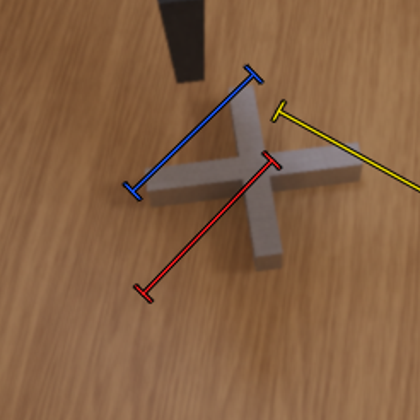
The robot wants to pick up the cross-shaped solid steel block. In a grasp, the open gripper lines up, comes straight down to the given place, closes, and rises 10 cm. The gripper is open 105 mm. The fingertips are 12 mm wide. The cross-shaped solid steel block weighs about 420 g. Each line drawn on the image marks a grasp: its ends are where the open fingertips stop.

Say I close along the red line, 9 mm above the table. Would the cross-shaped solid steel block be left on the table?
Yes.
